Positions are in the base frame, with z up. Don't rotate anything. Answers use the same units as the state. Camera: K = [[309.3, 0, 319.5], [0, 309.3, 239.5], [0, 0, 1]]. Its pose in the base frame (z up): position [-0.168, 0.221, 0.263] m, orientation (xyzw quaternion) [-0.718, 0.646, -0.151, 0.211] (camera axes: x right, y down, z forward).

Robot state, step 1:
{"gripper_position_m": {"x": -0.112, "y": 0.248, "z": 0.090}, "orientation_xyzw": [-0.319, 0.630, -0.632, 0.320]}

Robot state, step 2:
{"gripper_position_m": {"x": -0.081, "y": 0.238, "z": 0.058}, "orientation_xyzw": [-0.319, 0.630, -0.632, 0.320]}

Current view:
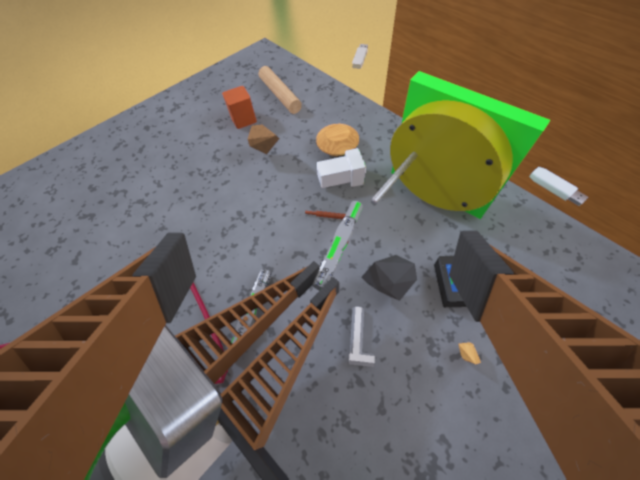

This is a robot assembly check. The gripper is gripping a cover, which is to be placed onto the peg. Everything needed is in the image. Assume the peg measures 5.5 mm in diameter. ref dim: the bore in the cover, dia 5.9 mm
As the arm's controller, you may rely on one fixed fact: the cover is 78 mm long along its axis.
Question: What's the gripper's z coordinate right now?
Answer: 0.058
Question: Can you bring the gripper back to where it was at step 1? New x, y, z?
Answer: {"x": -0.112, "y": 0.248, "z": 0.090}
